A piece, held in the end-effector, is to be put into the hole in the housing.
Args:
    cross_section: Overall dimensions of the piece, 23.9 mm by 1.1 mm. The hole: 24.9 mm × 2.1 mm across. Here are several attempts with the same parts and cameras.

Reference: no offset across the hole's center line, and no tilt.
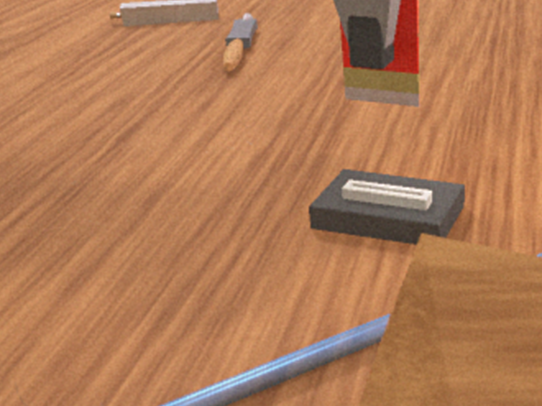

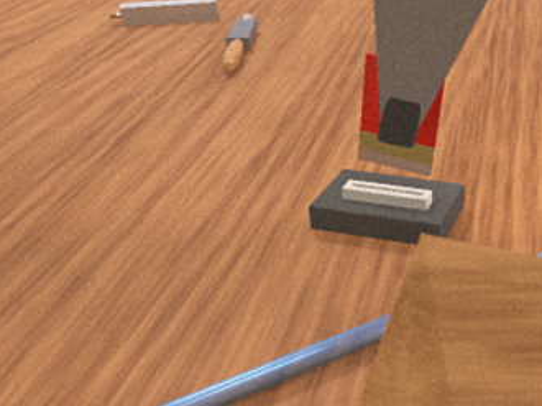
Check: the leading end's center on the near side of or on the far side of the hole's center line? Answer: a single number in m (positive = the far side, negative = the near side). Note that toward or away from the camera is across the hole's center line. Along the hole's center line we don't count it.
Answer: -0.0055
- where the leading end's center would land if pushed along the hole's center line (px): x=395, y=196
